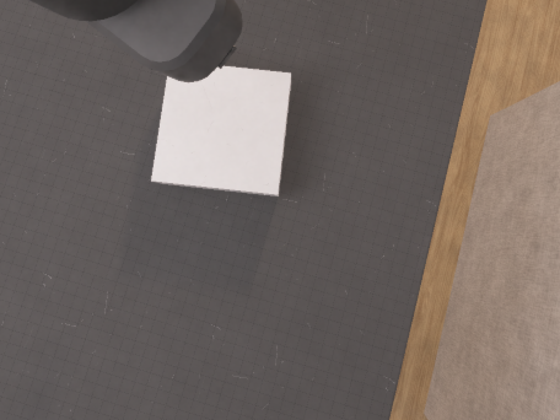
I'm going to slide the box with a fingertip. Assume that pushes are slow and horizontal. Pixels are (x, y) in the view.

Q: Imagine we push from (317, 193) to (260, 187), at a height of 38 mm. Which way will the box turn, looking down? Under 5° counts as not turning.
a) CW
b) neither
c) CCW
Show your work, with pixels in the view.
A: In the view, it goes mostly left.
The center of mass is at (225, 129).
The push's line passes below the center of mass.
Pushing left, below the center of mass, turns it clockwise.
Answer: a
